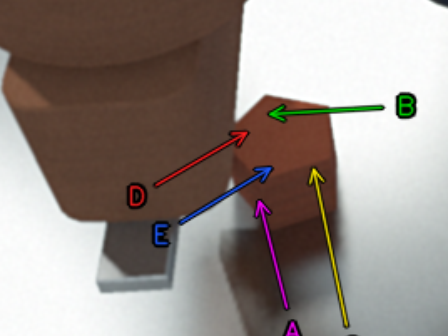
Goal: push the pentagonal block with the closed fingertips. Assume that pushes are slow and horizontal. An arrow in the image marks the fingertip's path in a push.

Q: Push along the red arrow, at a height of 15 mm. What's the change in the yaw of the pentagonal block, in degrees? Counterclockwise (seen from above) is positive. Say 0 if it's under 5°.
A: -23
